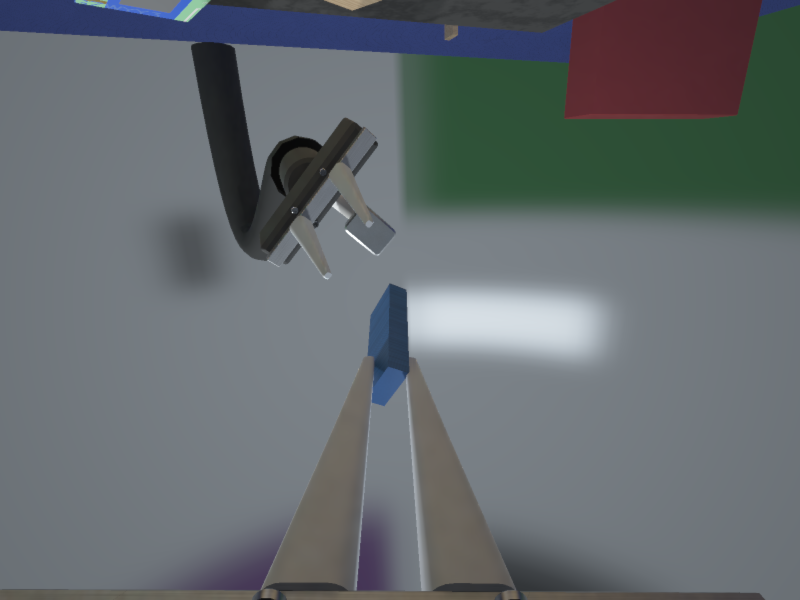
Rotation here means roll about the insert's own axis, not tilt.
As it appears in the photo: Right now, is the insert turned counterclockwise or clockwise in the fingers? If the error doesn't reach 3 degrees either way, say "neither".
Clockwise

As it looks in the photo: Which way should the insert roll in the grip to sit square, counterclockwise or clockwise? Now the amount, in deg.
24 degrees counterclockwise

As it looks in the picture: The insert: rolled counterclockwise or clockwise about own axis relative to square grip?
Clockwise

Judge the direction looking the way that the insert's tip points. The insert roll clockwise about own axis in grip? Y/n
Yes
